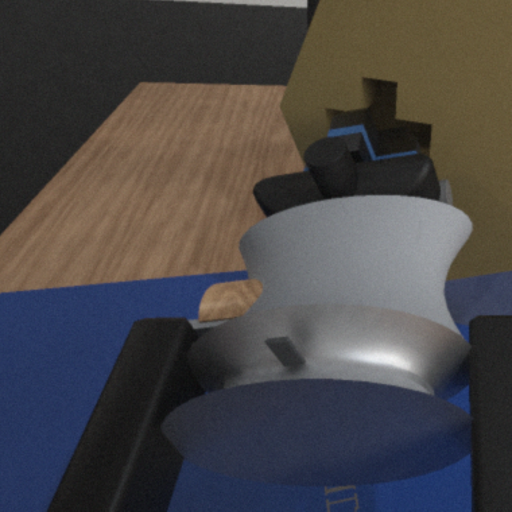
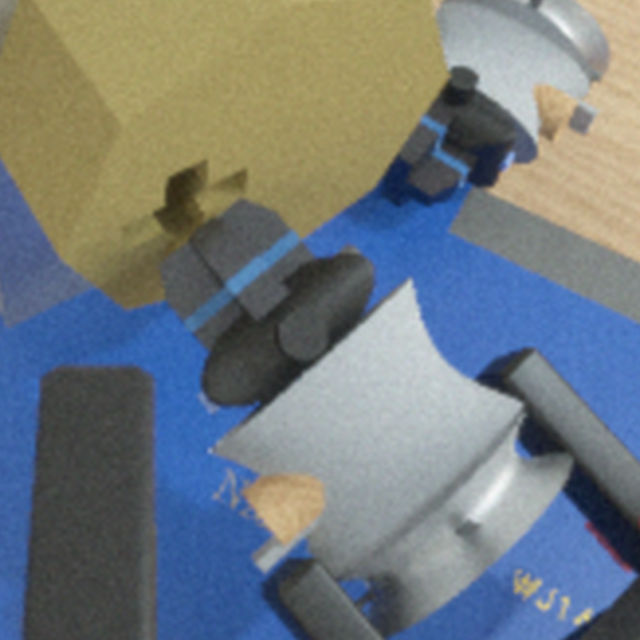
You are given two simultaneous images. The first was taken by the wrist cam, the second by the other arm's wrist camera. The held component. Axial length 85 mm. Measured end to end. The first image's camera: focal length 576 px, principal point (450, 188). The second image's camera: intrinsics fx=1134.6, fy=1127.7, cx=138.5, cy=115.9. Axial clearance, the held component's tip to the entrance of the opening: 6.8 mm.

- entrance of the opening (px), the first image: (377, 133)
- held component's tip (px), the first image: (369, 141)
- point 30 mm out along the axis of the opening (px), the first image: (340, 172)
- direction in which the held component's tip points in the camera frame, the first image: [0.00, -0.69, 0.72]
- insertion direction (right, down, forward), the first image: [0.20, -0.41, 0.89]
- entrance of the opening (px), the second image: (185, 209)
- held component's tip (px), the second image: (199, 233)
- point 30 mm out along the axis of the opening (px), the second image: (257, 312)
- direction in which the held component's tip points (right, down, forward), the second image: [-0.64, -0.74, 0.19]
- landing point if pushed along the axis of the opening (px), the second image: (184, 210)
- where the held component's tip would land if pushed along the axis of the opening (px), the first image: (376, 134)
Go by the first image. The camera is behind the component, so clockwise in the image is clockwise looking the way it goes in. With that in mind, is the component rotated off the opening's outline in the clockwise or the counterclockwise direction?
It's rotated off in the counterclockwise direction.
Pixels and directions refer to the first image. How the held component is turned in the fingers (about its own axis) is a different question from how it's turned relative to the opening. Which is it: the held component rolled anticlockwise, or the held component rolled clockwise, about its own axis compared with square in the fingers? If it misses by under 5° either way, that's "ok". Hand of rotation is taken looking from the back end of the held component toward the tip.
anticlockwise
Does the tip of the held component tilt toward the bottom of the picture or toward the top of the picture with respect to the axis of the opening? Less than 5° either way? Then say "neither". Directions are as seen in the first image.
up
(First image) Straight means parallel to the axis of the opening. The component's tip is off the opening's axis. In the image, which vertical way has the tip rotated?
Up
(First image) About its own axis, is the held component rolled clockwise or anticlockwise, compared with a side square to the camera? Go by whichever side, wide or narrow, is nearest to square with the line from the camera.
anticlockwise
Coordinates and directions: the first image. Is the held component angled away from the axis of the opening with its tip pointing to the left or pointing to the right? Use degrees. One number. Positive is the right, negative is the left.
-11
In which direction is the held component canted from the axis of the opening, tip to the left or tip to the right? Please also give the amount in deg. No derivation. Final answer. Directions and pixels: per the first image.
11° left
